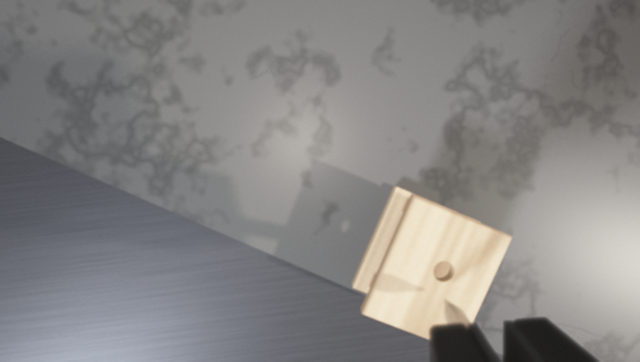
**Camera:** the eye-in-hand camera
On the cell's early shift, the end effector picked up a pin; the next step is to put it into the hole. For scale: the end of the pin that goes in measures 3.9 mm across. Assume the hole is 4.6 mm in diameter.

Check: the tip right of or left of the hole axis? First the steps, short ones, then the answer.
Tip at (445, 300), hole at (443, 271)
Gap along the axis ≈ 3.1 mm
Pushed straight in, it lands at (440, 294)
Its miss has a component of 3.0 px left
Scale that way ≈ 4.61 px/mm
Offset = 3.0 / 4.61 = 0.7 mm
=> left
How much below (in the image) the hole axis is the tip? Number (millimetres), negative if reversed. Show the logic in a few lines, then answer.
Tip at (445, 300), hole at (443, 271)
Gap along the axis ≈ 3.1 mm
Pushed straight in, it lands at (440, 294)
Its miss has a component of 22.9 px down in the image
Scale that way ≈ 4.55 px/mm
Offset = 22.9 / 4.55 = 5.0 mm
=> 5.0
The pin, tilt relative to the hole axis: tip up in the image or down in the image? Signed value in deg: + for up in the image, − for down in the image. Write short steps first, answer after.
Tip at (445, 300)
10 mm back along its center line: (462, 328)
If it were straight, that would be at (465, 323)
The difference has a component of 6.0 px down in the image
At about 5.32 px/mm, that's 6.0 / 5.32 = 1.1 mm
Its tail end leans asin(1.1 / 10) = 6° that way, so its tip points up in the image
=> 6
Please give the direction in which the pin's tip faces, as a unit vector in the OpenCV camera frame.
[0.01, -0.21, 0.98]
